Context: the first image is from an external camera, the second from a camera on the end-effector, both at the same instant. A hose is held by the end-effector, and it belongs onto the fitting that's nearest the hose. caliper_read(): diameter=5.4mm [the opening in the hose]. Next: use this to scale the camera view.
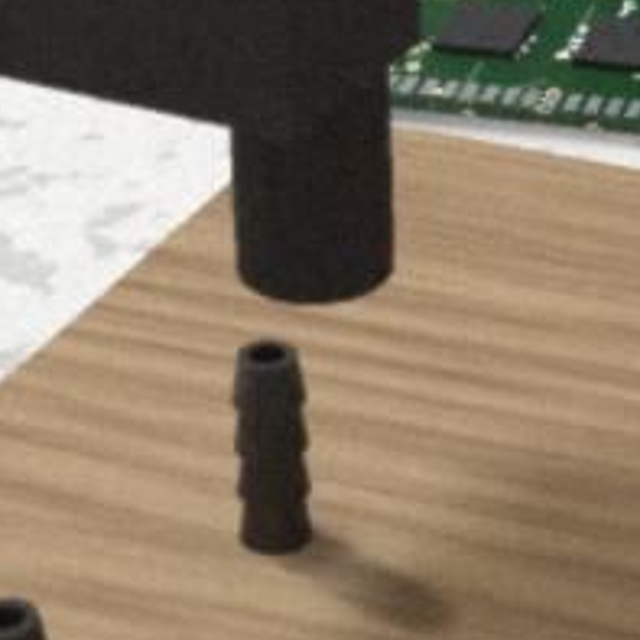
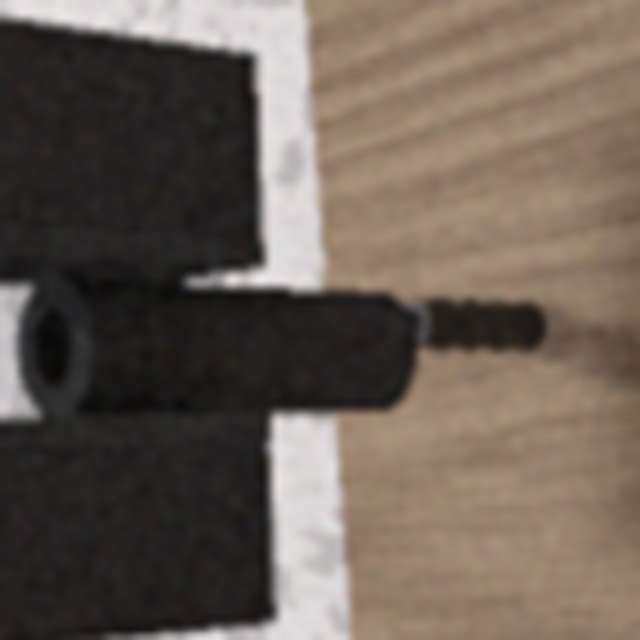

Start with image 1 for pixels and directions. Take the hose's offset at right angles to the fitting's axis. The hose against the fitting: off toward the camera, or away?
toward the camera
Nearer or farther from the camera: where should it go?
farther
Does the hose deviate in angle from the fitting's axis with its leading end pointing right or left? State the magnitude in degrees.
left, 0.1°
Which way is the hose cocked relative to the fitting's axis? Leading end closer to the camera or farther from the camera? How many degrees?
0.0°
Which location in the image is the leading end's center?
[316, 270]
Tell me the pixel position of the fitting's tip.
[266, 354]
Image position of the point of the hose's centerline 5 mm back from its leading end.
[313, 199]
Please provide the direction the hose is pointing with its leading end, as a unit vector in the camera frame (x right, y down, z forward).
[-0.04, 0.89, 0.46]
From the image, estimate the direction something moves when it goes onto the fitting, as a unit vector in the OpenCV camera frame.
[-0.04, 0.89, 0.46]
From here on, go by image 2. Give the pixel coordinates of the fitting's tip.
[412, 324]
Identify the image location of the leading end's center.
[380, 352]
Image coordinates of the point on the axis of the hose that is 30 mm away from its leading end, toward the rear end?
[57, 348]
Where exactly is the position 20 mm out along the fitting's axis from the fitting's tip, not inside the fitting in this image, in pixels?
[224, 319]
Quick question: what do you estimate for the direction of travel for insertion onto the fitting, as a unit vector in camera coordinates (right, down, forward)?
[0.74, -0.06, 0.67]
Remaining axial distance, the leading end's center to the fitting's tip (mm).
9 mm
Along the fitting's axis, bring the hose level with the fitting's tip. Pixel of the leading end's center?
[460, 353]
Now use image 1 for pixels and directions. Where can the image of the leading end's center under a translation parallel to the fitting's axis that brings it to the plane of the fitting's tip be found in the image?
[321, 392]
